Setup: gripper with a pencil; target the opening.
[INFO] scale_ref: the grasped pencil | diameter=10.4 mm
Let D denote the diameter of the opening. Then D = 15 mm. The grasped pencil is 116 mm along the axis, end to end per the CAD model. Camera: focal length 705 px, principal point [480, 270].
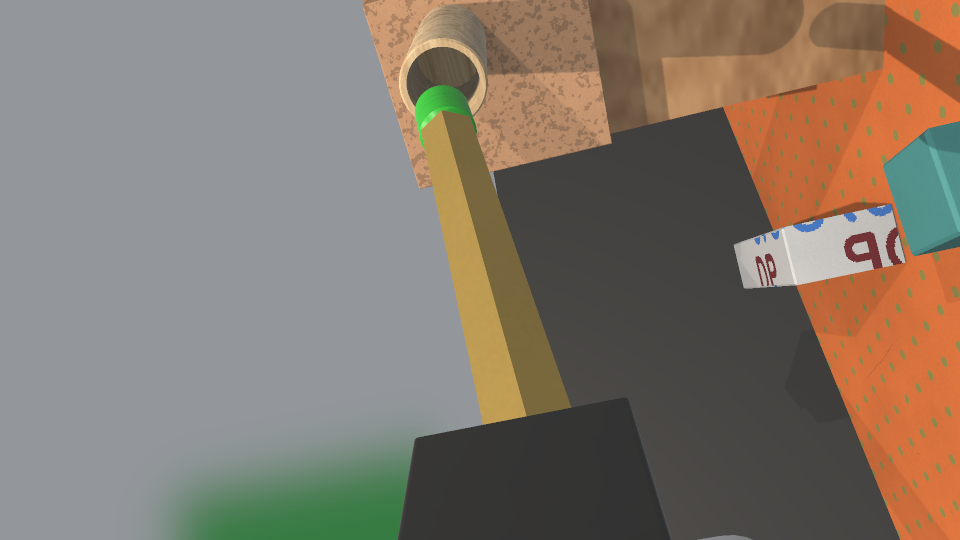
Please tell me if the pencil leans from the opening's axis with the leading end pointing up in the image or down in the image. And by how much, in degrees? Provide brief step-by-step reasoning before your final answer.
Leading end at [441, 109]
50 mm back along its center line: [483, 261]
If it were straight, that would be at [423, 213]
The difference has a component of 51.2 px down in the image
At about 6.78 px/mm, that's 51.2 / 6.78 = 7.6 mm
Its tail end leans asin(7.6 / 50) = 9° that way, so its leading end points up in the image
=> 9 degrees up
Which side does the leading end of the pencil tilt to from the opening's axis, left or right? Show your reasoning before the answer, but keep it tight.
Leading end at [441, 109]
50 mm back along its center line: [483, 261]
If it were straight, that would be at [423, 213]
The difference has a component of 59.2 px right
At about 7.51 px/mm, that's 59.2 / 7.51 = 7.9 mm
Its tail end leans asin(7.9 / 50) = 9° that way, so its leading end points left
=> Left
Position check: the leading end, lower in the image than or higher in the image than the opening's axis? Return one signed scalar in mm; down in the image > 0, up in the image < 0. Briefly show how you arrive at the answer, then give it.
Leading end at [441, 109], opening at [443, 84]
Gap along the axis ≈ 9.8 mm
Pushed straight in, it lands at [443, 95]
Its miss has a component of 11.4 px down in the image
Scale that way ≈ 4.91 px/mm
Offset = 11.4 / 4.91 = 2.3 mm
=> 2.3
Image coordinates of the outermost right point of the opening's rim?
[480, 84]
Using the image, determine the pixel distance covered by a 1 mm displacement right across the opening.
4.9
